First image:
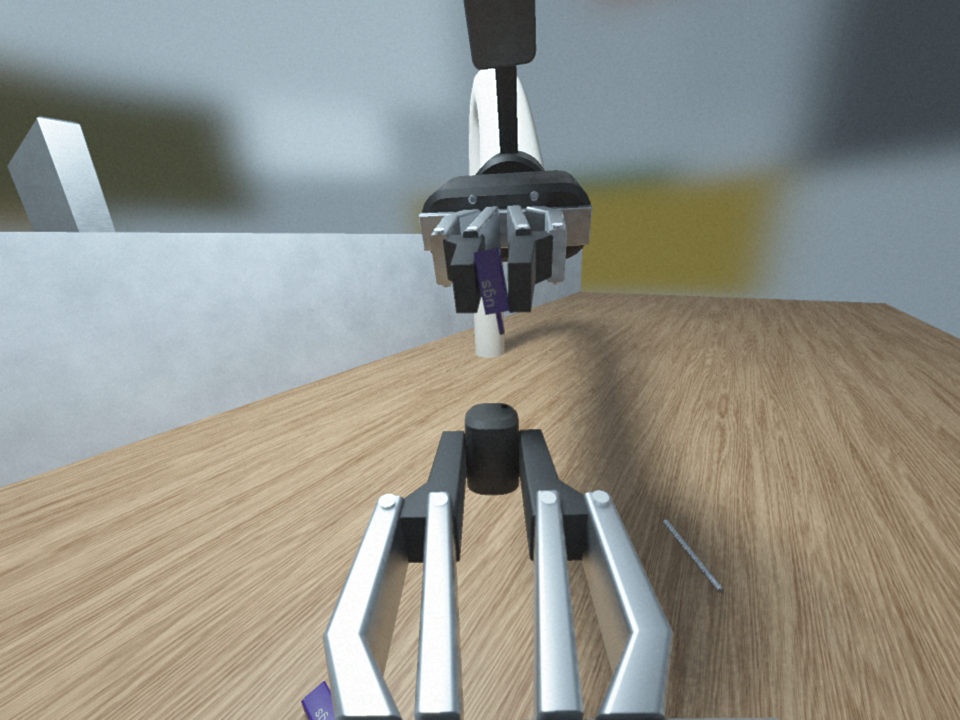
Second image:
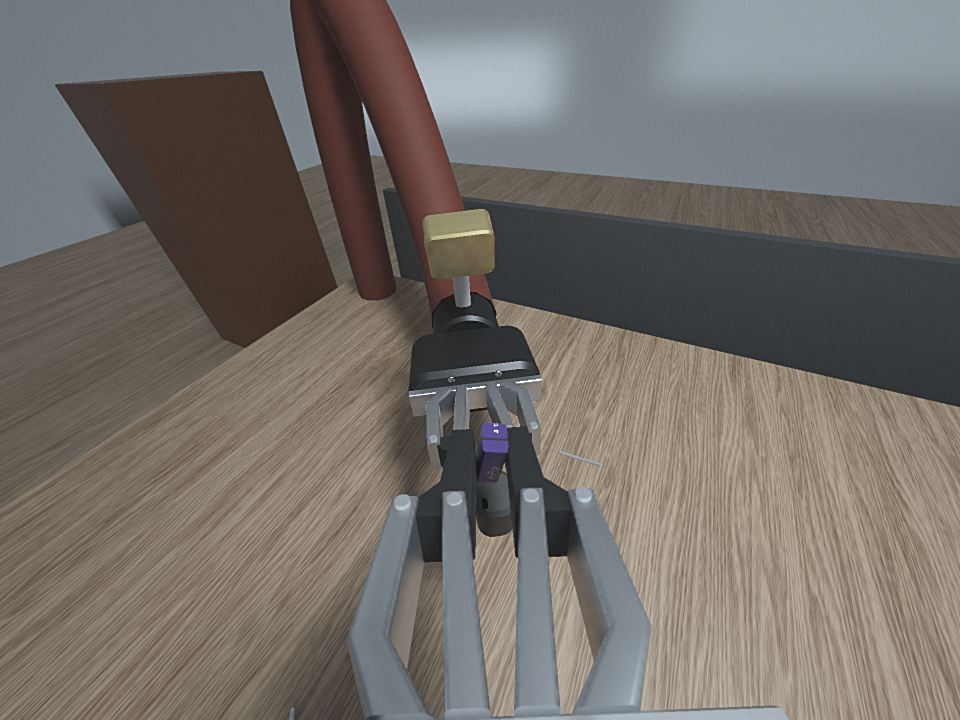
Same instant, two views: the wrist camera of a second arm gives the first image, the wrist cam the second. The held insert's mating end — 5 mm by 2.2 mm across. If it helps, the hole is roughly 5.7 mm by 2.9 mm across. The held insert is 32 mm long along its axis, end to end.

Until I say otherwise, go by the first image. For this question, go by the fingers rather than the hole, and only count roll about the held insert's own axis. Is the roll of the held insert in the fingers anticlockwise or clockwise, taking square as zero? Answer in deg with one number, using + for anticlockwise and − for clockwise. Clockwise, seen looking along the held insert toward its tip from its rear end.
0
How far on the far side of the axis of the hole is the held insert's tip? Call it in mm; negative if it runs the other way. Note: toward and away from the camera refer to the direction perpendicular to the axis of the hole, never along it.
+1.2
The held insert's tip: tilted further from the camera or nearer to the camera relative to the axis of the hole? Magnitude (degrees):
0°
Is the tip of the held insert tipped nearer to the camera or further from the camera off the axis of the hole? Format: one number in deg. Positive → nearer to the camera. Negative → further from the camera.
0
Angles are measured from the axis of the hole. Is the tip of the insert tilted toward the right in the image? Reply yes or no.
yes
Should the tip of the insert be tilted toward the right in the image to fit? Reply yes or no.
no
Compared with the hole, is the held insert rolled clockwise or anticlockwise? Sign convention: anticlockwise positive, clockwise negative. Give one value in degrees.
-6
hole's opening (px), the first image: (504, 406)
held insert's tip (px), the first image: (502, 333)
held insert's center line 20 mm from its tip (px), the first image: (492, 282)
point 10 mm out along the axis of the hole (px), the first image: (504, 382)
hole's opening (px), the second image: (484, 503)
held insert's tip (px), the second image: (483, 478)
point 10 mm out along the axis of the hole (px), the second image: (484, 495)
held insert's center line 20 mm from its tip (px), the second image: (490, 454)
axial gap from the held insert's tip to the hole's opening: 29.6 mm
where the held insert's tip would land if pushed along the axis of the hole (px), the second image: (486, 505)
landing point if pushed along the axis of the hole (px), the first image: (503, 405)
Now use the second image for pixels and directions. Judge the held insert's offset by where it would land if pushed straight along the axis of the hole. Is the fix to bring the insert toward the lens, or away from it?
Away from the lens, 1.2 mm.
